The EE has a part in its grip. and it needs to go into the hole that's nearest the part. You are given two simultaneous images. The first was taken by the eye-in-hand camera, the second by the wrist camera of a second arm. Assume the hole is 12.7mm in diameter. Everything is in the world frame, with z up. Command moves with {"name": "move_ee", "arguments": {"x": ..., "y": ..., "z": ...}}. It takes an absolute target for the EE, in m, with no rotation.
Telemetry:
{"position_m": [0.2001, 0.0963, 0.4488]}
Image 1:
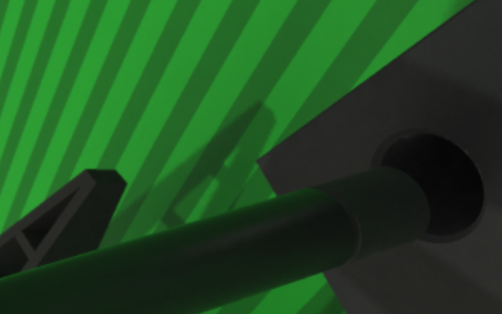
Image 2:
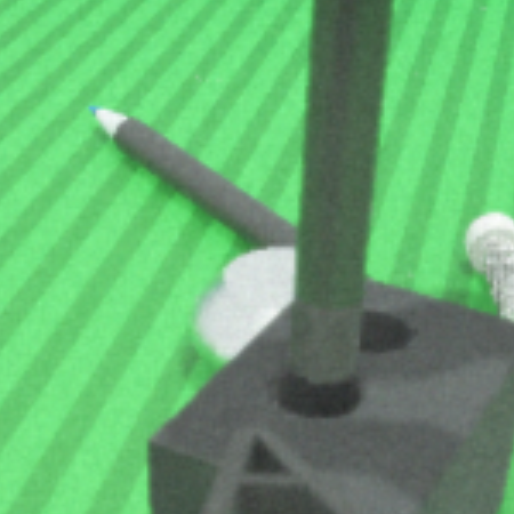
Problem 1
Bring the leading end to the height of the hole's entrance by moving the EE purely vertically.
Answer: {"name": "move_ee", "arguments": {"x": 0.2001, "y": 0.0963, "z": 0.4445}}
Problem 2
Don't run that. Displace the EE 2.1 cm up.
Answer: {"name": "move_ee", "arguments": {"x": 0.2001, "y": 0.0963, "z": 0.4698}}
